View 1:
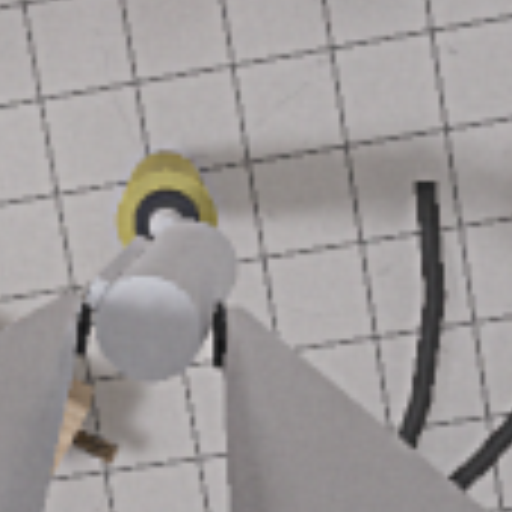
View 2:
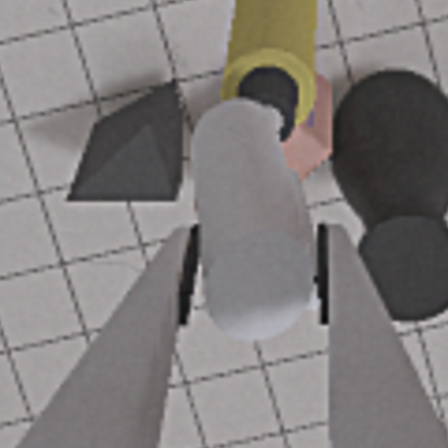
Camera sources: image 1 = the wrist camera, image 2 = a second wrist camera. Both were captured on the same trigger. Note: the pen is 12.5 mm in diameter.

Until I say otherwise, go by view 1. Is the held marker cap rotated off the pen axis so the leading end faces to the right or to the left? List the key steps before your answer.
Leading end at (192, 265)
30 mm back along its center line: (155, 317)
If it were straight, that would be at (198, 294)
The difference has a component of 42.4 px to the left
At about 6.93 px/mm, that's 42.4 / 6.93 = 6.1 mm
Its rear end leans asin(6.1 / 30) = 12° that way, so its leading end points to the right
So: right
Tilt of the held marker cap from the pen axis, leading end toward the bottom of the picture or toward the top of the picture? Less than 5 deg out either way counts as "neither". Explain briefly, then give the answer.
Leading end at (192, 265)
30 mm back along its center line: (155, 317)
If it were straight, that would be at (198, 294)
The difference has a component of 25.2 px toward the bottom of the picture
At about 6.82 px/mm, that's 25.2 / 6.82 = 3.7 mm
Its rear end leans asin(3.7 / 30) = 7° that way, so its leading end points toward the top of the picture
So: up
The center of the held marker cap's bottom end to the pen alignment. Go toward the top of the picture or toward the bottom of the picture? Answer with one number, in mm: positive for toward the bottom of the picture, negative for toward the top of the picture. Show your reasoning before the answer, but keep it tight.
Leading end at (192, 265), pen at (166, 229)
Gap along the axis ≈ 6.8 mm
Pushed straight on, it lands at (191, 259)
Its miss has a component of 30.4 px toward the bottom of the picture
Scale that way ≈ 5.66 px/mm
Offset = 30.4 / 5.66 = 5.4 mm
So: -5.4
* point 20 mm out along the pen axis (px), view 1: (167, 242)
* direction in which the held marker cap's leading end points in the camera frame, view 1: [0.28, -0.21, 0.93]
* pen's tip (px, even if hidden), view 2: (264, 139)
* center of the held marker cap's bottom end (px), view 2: (234, 141)
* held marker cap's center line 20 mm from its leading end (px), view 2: (247, 214)
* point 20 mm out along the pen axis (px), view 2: (256, 226)
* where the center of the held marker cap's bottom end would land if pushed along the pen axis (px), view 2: (238, 115)
